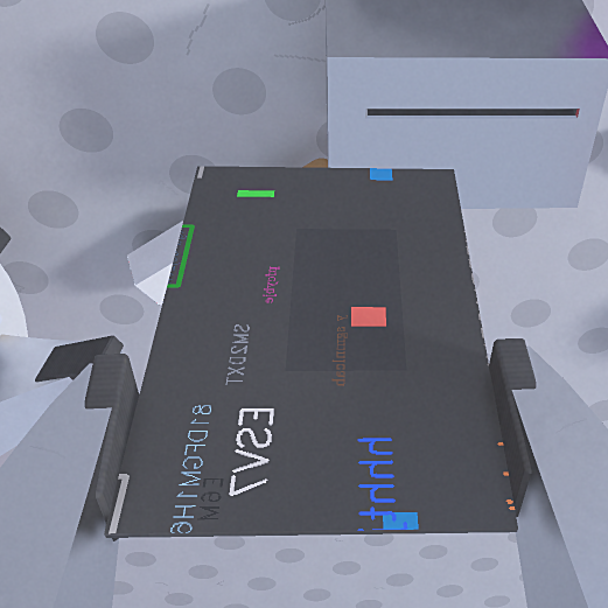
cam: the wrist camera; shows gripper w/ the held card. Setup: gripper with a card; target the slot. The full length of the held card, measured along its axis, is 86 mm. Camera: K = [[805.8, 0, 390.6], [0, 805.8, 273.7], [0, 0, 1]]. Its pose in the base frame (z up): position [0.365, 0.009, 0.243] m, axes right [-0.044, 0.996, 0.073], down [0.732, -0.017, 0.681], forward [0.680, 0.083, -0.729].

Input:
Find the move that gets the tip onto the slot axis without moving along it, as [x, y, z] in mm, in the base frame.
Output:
[10.6, 38.4, 0.0]

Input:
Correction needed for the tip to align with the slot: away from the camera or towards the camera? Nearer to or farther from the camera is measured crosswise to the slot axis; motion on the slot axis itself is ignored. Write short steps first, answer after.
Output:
Tip at (326, 168), slot at (473, 113)
Gap along the axis ≈ 39.1 mm
Pushed straight in, it lands at (324, 76)
Its miss has a component of 61.1 px towards the camera
Scale that way ≈ 3.47 px/mm
Offset = 61.1 / 3.47 = 17.6 mm
Final answer: Away

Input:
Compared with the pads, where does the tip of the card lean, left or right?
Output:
Right

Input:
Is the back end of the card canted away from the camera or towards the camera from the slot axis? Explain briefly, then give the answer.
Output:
If it were straight, the card would be seen about 36° from end-on
It's seen about 34° from end-on
Its back end leans 36 - 34 = 2° towards the camera, so its tip points away from the camera
Final answer: Towards

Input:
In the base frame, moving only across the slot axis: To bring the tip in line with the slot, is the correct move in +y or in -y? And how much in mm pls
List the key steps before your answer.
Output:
Move right ≈ 35.7 mm, along [-0.19, 0.98, 0.00]
Move away from the camera ≈ 17.6 mm, along [0.98, 0.19, 0.00]
y: 35.7 × 0.98 + 17.6 × 0.19 = 38.3 mm
Final answer: +y, 38.3 mm

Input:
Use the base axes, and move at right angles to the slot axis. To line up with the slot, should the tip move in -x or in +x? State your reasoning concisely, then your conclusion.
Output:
Move right ≈ 35.7 mm, along [-0.19, 0.98, 0.00]
Move away from the camera ≈ 17.6 mm, along [0.98, 0.19, 0.00]
x: 35.7 × -0.19 + 17.6 × 0.98 = 10.5 mm
Final answer: +x

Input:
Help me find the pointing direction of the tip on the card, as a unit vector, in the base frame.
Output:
[0.04, 0.03, -1.00]

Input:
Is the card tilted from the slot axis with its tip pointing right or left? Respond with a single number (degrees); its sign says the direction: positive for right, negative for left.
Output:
2

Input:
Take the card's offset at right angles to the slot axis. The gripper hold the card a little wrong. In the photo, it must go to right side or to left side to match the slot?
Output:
Right side

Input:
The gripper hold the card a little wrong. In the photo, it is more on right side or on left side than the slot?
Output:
Left side
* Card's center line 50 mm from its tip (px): (321, 337)
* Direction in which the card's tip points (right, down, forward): [-0.04, -0.66, 0.75]
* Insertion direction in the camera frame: [-0.07, -0.68, 0.73]
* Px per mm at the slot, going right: 3.9
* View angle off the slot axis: 33°
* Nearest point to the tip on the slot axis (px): (498, 206)
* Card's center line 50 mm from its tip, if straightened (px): (331, 344)
